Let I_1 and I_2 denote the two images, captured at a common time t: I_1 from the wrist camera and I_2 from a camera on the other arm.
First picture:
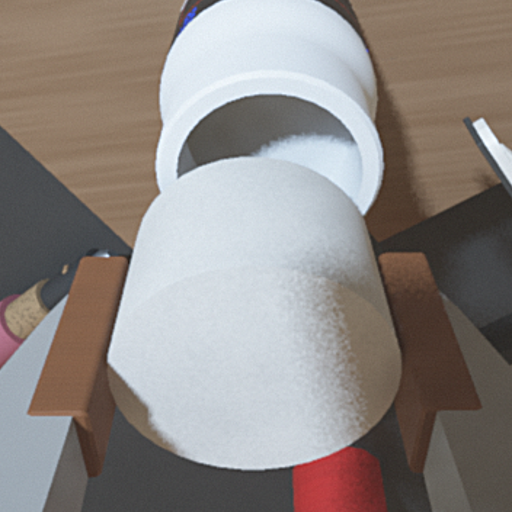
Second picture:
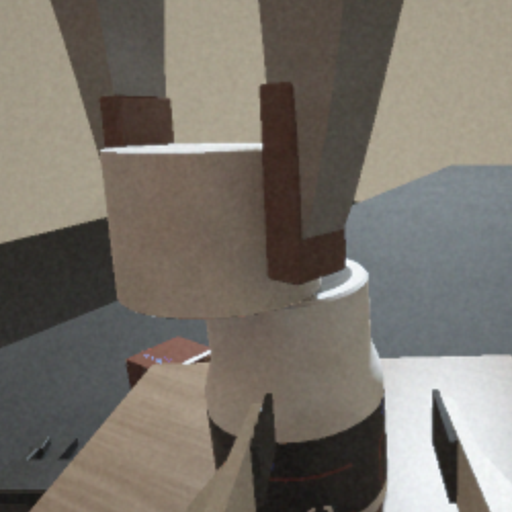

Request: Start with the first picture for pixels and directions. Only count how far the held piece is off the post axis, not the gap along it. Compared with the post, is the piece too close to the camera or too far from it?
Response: Too far

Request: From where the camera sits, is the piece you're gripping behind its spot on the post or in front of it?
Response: Behind

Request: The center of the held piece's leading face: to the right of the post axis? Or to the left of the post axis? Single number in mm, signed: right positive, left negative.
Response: -3.1

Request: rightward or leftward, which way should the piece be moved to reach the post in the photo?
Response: rightward

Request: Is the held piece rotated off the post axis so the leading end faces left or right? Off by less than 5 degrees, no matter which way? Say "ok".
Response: ok

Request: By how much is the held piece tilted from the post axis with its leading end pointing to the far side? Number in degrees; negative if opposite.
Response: 3
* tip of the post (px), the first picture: (269, 177)
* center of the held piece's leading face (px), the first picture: (253, 257)
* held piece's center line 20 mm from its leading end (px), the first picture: (254, 328)
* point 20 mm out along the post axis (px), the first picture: (270, 247)
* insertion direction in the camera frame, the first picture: [0.01, -0.61, 0.80]
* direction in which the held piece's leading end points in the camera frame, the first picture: [-0.01, -0.56, 0.83]
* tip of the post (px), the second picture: (285, 276)
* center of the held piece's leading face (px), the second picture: (222, 285)
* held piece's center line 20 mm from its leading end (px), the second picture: (217, 199)
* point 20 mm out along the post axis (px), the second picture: (277, 198)
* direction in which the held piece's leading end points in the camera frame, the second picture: [0.01, 0.97, 0.25]
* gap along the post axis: 2.5 mm
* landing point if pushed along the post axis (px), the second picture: (224, 295)
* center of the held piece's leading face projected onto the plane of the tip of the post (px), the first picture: (253, 249)
